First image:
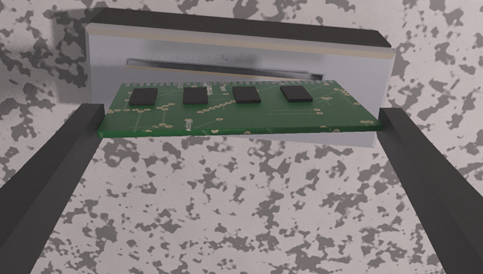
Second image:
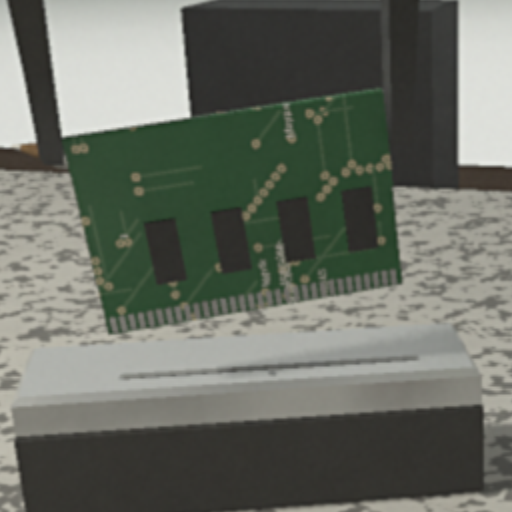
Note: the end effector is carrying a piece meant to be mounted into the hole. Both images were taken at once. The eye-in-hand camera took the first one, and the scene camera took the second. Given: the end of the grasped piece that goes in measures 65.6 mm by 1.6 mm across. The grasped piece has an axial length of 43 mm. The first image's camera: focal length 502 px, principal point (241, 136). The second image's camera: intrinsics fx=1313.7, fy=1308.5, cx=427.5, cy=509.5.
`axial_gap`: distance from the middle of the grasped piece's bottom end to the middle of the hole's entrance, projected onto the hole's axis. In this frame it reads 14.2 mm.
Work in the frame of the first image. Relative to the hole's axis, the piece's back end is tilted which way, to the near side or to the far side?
Near side

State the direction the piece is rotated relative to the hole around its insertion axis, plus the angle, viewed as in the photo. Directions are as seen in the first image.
counterclockwise, 4°

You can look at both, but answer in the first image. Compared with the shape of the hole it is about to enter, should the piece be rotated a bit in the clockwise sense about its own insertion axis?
Yes

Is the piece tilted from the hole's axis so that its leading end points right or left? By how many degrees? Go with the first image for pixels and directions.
Left, 5°

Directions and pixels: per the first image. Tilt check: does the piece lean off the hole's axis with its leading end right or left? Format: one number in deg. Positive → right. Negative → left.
-5

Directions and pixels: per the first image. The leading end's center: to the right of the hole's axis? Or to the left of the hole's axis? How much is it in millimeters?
Right, 2 mm

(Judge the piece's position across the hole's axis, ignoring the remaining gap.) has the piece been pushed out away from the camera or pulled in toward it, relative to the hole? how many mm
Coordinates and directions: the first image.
pulled in toward the camera, 1 mm
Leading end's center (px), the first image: (230, 84)
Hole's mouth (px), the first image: (224, 70)
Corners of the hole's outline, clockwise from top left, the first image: (127, 59), (321, 75), (320, 81), (128, 66)
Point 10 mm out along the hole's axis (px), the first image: (223, 81)
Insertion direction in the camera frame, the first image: [0.01, -0.45, 0.90]
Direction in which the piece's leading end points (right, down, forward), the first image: [-0.09, -0.35, 0.93]
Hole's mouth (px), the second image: (271, 367)
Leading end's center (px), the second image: (257, 308)
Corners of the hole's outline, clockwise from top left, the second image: (126, 374), (412, 356), (413, 359), (125, 378)
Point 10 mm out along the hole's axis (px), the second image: (268, 324)
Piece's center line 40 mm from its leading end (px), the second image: (227, 129)
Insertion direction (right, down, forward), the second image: [0.01, 0.90, 0.44]
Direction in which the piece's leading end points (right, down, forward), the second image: [0.08, 0.83, 0.55]
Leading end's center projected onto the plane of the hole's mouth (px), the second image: (262, 368)
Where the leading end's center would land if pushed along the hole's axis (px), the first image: (231, 69)
